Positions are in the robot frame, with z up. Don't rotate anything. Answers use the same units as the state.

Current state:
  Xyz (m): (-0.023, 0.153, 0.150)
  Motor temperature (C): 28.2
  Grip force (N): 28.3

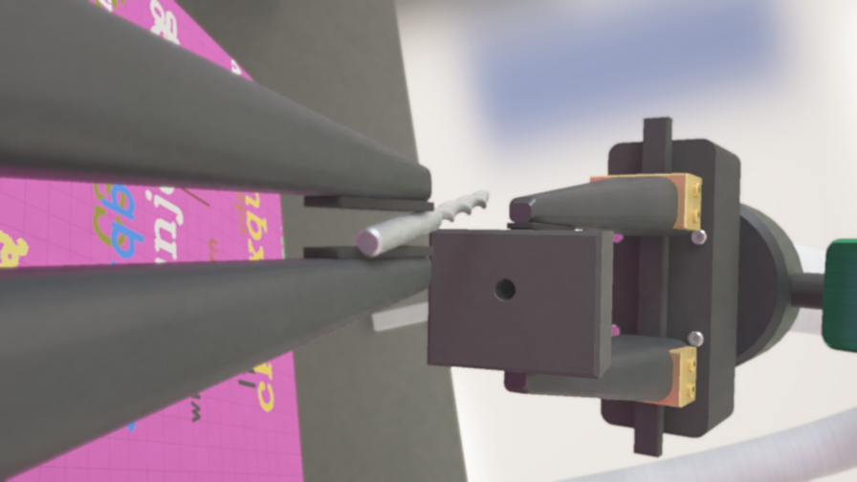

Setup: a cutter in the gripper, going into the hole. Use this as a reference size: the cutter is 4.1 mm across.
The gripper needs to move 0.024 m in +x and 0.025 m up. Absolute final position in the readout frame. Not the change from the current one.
(0.001, 0.153, 0.175)
